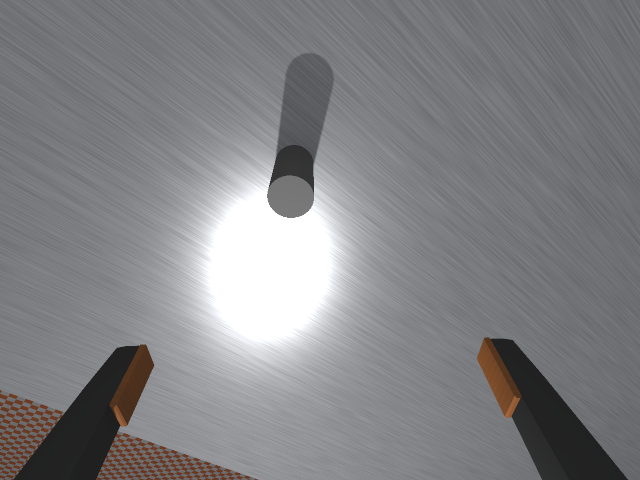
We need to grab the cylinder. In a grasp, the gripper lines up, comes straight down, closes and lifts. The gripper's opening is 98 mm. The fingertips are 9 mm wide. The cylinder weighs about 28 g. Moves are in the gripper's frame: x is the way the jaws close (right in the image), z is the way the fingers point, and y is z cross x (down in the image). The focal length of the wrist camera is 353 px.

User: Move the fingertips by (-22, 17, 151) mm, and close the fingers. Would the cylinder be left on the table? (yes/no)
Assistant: yes

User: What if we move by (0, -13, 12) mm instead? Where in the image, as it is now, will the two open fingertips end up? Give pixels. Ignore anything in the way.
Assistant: (155, 292) and (473, 286)

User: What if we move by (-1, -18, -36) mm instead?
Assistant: (44, 447) and (574, 435)

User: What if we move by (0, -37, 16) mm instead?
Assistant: (138, 219) and (487, 214)

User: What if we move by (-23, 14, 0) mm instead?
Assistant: (90, 384) and (399, 378)

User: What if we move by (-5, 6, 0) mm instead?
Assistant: (139, 367) and (459, 360)

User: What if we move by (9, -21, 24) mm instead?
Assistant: (189, 249) and (491, 244)

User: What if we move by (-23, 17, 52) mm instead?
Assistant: (154, 285) and (373, 281)
